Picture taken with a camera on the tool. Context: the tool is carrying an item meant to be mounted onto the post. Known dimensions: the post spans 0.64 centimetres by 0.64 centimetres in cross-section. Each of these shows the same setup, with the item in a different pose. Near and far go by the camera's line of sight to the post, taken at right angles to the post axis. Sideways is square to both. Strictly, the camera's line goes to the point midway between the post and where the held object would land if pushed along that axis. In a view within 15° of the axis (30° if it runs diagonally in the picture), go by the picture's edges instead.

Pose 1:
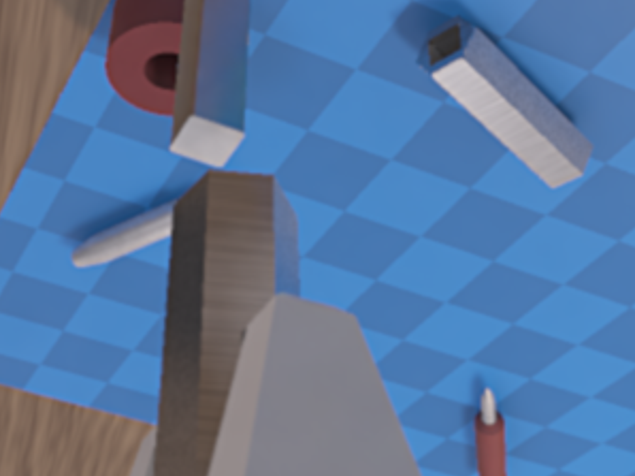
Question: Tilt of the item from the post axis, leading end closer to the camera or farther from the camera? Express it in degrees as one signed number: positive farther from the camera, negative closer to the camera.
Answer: +7
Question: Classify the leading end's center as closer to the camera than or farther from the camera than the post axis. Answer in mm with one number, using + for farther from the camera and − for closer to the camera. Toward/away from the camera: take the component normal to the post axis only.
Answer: +0.1
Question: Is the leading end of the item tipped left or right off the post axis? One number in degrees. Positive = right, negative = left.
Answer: -1
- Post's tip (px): [206, 142]
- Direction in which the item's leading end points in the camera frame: [0.03, -0.70, 0.72]

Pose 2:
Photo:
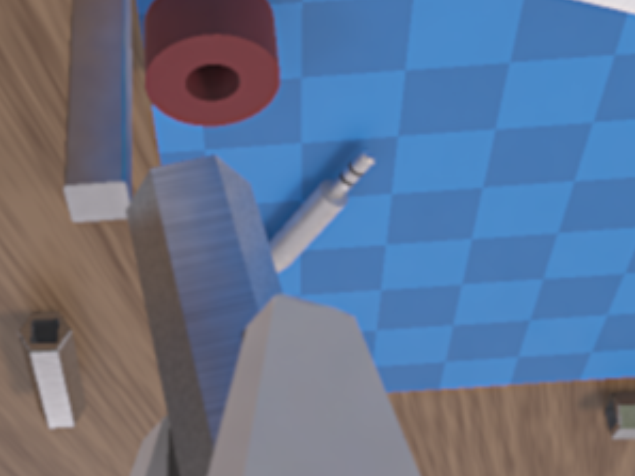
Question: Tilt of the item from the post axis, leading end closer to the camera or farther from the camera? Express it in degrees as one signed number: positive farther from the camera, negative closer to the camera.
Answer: +2
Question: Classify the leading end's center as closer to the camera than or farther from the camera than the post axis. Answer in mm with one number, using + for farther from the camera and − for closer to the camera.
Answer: -2.8
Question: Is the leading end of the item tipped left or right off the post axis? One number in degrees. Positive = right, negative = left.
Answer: -9
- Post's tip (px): [98, 202]
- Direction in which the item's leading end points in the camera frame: [-0.20, -0.76, 0.62]

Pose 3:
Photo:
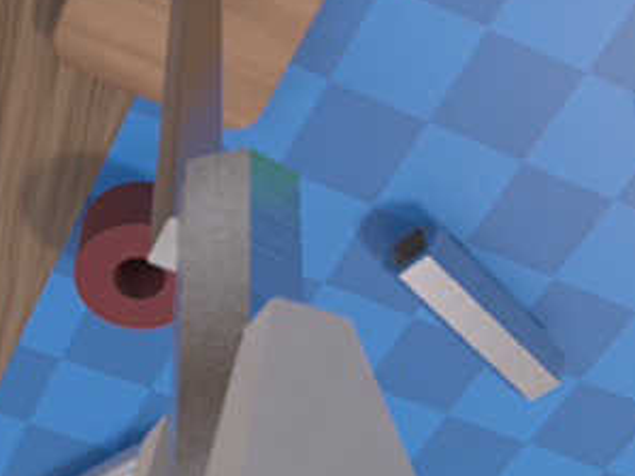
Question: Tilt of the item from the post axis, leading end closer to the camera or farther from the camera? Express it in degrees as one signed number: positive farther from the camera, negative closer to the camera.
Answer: -19
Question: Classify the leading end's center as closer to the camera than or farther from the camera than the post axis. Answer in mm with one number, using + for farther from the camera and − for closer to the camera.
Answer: -9.6
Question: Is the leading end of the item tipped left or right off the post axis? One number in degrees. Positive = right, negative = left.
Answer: +1
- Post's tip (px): [185, 249]
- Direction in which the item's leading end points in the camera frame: [0.02, -0.79, 0.62]

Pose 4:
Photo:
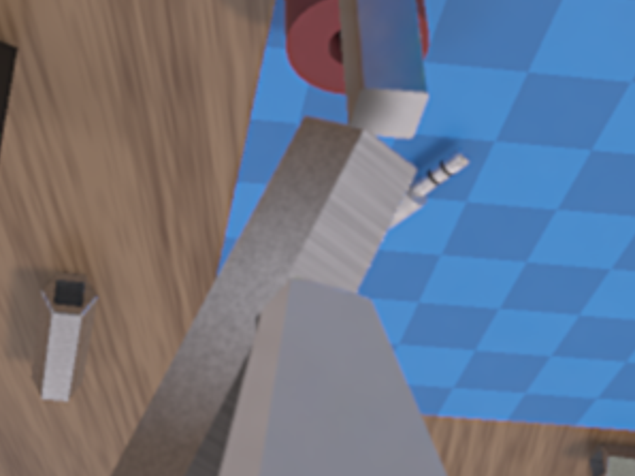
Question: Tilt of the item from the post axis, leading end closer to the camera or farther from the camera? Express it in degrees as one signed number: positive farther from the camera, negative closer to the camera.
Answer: -15
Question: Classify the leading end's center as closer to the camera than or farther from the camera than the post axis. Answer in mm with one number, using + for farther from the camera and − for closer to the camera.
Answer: +0.7
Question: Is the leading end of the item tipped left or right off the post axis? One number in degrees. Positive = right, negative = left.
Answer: +30
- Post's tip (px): [387, 113]
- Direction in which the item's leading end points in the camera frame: [0.47, -0.84, 0.28]

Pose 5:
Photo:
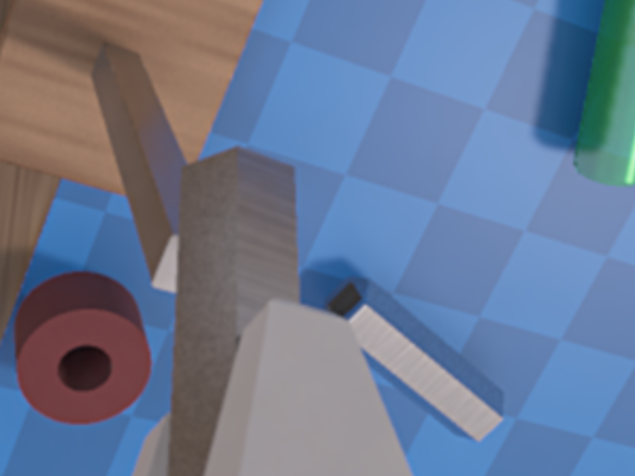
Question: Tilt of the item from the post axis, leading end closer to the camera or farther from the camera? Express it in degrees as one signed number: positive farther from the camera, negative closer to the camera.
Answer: -23
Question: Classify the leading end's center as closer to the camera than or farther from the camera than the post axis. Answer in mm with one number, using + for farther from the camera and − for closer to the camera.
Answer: -8.2
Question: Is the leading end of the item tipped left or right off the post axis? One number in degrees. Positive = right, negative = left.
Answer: +20
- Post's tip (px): [189, 268]
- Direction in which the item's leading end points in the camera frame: [0.02, -0.79, 0.62]

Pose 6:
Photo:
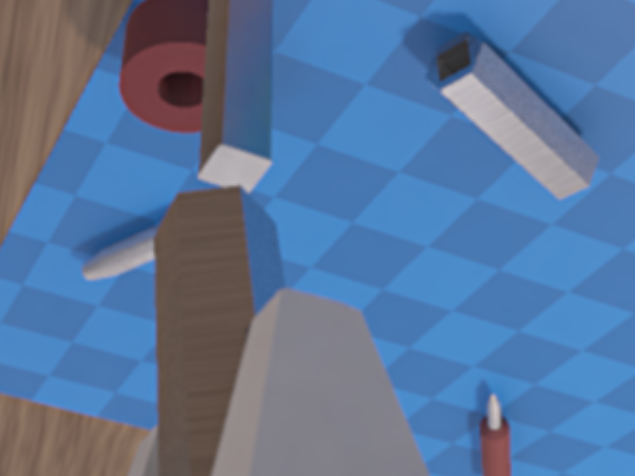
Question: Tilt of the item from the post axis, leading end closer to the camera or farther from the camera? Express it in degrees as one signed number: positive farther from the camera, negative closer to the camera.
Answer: +12
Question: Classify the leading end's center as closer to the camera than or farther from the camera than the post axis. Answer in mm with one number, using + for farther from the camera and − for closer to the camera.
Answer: -0.8
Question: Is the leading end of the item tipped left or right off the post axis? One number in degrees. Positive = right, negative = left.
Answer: -5
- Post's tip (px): [234, 169]
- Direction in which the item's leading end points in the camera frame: [-0.05, -0.63, 0.78]

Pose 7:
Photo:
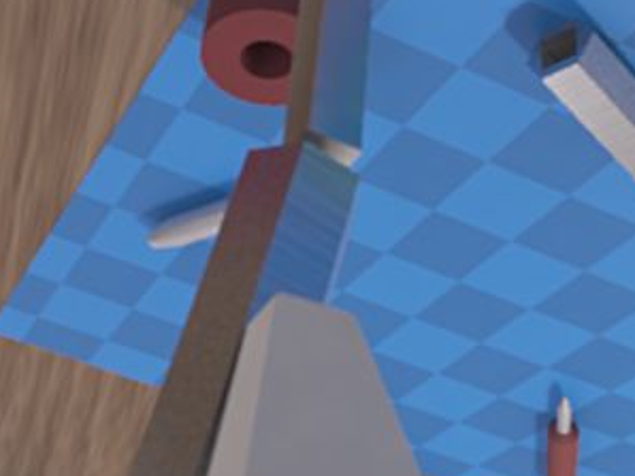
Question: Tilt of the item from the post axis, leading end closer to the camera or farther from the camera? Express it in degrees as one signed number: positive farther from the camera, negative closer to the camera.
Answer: -1
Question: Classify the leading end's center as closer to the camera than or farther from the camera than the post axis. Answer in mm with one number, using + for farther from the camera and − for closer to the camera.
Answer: -0.6
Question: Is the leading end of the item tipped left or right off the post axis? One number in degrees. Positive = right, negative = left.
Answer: +9
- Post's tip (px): [319, 157]
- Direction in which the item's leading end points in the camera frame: [0.30, -0.78, 0.56]

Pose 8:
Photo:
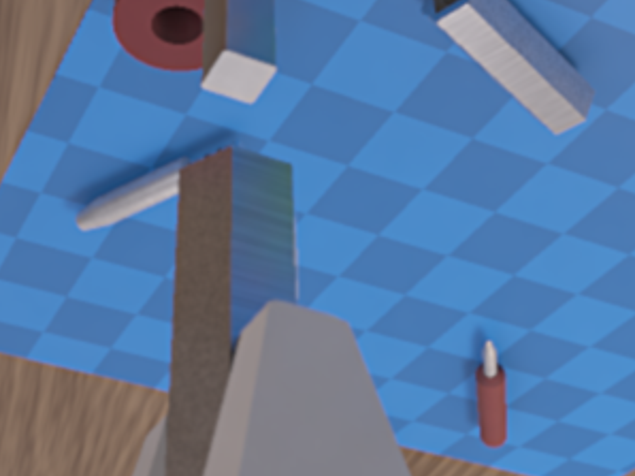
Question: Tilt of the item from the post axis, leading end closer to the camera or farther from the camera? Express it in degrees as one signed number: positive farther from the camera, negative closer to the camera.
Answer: 0
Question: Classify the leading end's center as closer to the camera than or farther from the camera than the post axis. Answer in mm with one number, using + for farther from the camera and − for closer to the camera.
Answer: 0.0
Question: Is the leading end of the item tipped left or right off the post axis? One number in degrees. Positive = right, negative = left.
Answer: 0
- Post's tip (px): [238, 77]
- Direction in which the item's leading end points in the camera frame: [0.02, -0.79, 0.62]
